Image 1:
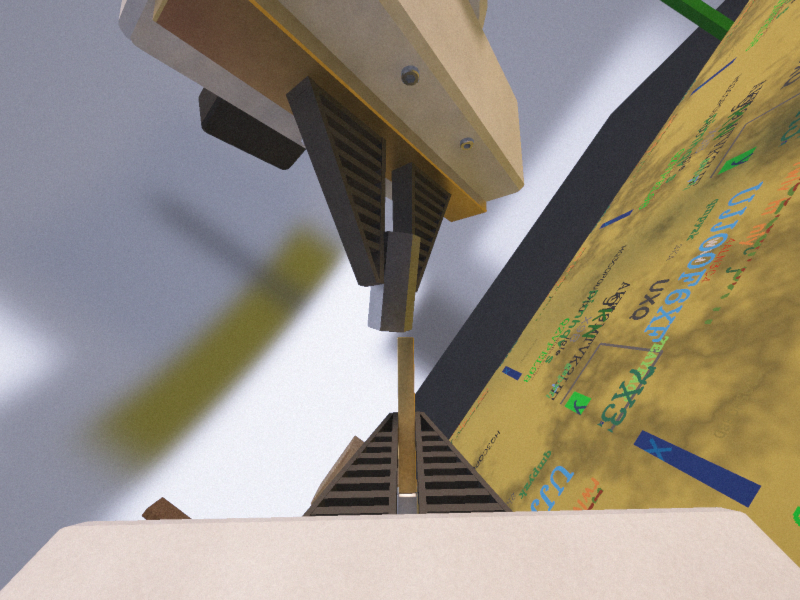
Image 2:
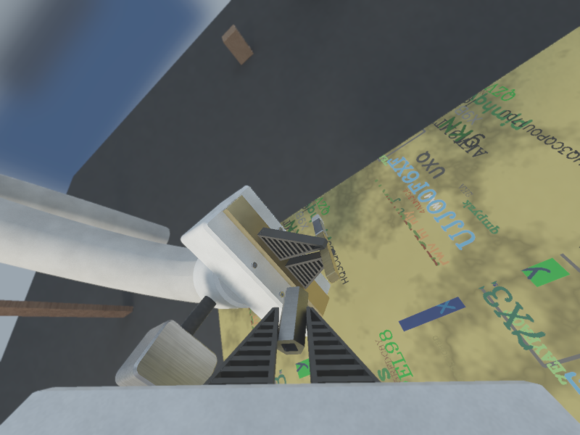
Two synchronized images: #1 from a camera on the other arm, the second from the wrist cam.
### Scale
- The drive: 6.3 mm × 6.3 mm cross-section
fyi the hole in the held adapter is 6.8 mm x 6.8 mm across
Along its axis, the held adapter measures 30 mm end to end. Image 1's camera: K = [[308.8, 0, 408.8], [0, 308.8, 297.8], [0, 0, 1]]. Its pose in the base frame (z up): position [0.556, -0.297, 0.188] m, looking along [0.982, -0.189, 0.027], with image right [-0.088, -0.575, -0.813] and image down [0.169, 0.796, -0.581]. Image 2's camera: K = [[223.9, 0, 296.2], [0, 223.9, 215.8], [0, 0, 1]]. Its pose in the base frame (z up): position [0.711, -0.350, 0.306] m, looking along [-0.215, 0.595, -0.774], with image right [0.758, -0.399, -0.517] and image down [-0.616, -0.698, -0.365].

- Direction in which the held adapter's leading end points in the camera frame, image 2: [0.10, -0.54, 0.83]
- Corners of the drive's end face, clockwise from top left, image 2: [326, 277], [334, 272], [340, 278], [331, 283]
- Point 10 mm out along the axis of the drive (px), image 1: [405, 311]
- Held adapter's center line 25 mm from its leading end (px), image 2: [290, 337]
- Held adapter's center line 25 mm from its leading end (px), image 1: [396, 250]
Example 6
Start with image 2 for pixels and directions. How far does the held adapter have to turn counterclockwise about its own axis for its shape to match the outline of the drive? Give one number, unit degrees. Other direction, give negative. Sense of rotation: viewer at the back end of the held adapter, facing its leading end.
+20.9
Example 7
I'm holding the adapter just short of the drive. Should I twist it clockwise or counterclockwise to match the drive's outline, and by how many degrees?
Counterclockwise, 20.9 degrees.
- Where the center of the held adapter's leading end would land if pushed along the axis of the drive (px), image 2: [296, 291]
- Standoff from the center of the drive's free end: 1.8 mm
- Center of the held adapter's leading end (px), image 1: [389, 328]
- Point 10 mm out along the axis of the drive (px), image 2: [336, 289]
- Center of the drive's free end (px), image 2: [333, 277]
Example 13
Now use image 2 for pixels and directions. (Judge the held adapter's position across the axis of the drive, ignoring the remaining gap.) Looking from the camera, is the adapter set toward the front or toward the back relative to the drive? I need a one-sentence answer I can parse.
It is set toward the back.
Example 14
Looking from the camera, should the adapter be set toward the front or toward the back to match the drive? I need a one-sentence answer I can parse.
It should be set toward the front.
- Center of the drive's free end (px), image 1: [405, 337]
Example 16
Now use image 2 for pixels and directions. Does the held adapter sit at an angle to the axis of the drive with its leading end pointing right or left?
Right
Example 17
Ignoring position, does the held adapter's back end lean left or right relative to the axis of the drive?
Left
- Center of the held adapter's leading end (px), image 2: [296, 293]
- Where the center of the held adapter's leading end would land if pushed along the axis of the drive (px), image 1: [389, 334]
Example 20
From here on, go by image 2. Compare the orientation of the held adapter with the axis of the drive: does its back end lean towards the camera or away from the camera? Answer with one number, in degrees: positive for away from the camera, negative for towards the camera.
+11.5
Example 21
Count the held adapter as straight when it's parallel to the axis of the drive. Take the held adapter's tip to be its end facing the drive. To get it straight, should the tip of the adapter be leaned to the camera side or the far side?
Lean it 11.5° to the far side.
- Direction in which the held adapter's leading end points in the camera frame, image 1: [-0.09, 0.99, 0.06]
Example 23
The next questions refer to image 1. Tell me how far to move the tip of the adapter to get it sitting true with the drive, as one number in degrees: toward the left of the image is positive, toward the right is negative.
-5.6°
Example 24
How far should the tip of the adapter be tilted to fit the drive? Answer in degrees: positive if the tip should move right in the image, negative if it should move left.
+5.6°
